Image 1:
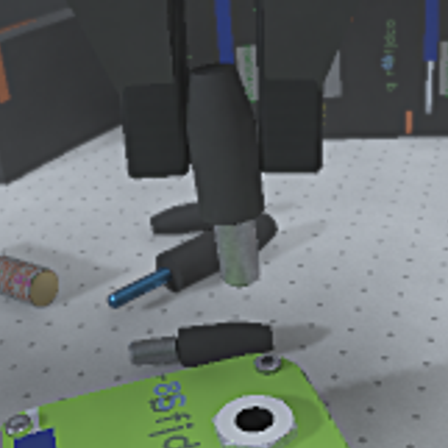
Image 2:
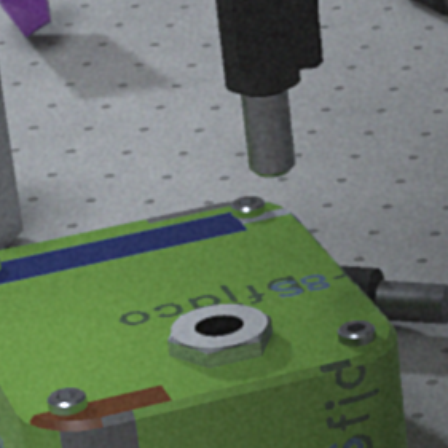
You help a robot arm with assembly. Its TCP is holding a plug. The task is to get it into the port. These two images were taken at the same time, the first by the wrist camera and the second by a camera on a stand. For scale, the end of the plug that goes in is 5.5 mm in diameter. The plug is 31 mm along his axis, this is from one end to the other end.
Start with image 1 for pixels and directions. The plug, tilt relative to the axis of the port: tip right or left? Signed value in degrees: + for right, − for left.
2

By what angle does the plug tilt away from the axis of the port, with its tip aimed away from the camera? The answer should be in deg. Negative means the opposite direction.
0

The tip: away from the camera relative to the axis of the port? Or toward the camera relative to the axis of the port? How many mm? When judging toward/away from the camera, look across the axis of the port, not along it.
8 mm away

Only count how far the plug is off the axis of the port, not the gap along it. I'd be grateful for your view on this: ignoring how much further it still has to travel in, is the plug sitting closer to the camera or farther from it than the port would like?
farther
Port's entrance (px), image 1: x=254, y=419
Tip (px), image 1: x=242, y=280
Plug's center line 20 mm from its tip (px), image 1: x=224, y=149
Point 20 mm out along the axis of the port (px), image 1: x=244, y=304
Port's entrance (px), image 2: x=219, y=325
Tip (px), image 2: x=273, y=171
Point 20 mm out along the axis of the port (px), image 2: x=200, y=171
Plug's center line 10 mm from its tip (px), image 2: x=264, y=90
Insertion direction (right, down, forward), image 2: [0.05, 0.89, 0.45]
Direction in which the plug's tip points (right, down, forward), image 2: [0.06, 0.91, 0.41]
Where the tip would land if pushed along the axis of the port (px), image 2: x=288, y=317
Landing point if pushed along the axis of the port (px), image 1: x=251, y=385

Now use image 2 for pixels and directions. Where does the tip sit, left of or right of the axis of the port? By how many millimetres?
8 mm right

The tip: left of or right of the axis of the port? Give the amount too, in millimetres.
8 mm right
